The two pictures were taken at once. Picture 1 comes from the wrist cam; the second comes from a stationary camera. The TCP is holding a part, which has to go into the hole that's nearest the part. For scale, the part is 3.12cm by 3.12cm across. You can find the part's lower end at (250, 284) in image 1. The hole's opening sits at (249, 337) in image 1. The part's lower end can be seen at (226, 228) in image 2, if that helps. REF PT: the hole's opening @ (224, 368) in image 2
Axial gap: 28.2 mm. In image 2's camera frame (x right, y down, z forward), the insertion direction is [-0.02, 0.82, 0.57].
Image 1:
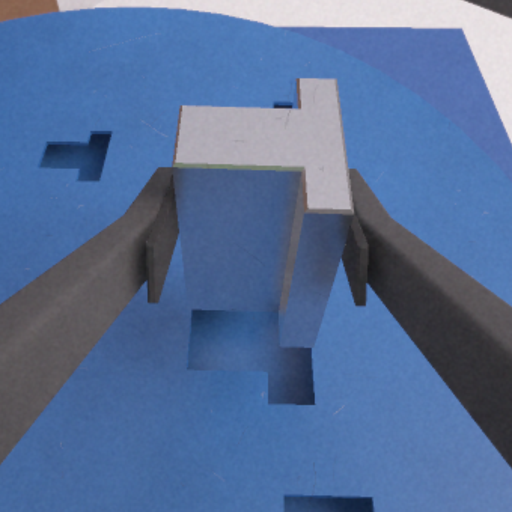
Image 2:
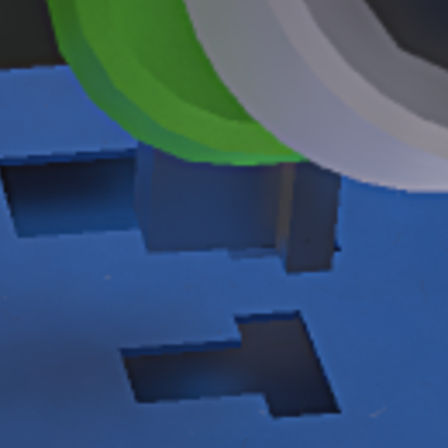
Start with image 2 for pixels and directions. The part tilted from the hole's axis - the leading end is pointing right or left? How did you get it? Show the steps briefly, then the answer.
Leading end at (226, 228)
10 mm back along its center line: (230, 180)
If it were straight, that would be at (228, 178)
The difference has a component of 2.3 px right
At about 5.71 px/mm, that's 2.3 / 5.71 = 0.4 mm
Its upper end leans asin(0.4 / 10) = 2° that way, so its leading end points left
Answer: Left

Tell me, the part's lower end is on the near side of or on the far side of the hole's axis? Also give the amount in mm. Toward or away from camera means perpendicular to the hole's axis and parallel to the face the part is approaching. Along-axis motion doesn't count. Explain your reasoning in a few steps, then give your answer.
Image 2: leading end at (226, 228), hole at (224, 368)
Image 1: leading end at (250, 284), hole at (249, 337)
Let g be the gap along the axis, d the offset away from image 2's camera, and s the offset to the right in image 2
s ≈ -0.3 mm
In image 2 it looks 24.7 mm out along the axis: 0.85 g + 0.53 d = 24.7
In image 1 it looks 12.6 mm out along the axis: 0.4 g + 0.89 d - 0.19 s = 12.6
Solving: g = 28.2 mm, d = 1.4 mm
Answer: Far side, 1.4 mm

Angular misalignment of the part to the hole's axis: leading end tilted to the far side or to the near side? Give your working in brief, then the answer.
Leading end at (226, 228)
10 mm back along its center line: (230, 180)
If it were straight, that would be at (228, 178)
The difference has a component of 1.7 px to the near side
At about 2.77 px/mm, that's 1.7 / 2.77 = 0.6 mm
Its upper end leans asin(0.6 / 10) = 3° that way, so its leading end points to the far side
Answer: Far side
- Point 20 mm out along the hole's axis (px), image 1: (250, 304)
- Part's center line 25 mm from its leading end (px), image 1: (253, 237)
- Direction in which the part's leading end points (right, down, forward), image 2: [-0.06, 0.78, 0.62]
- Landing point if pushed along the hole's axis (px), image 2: (222, 364)
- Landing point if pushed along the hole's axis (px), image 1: (249, 332)
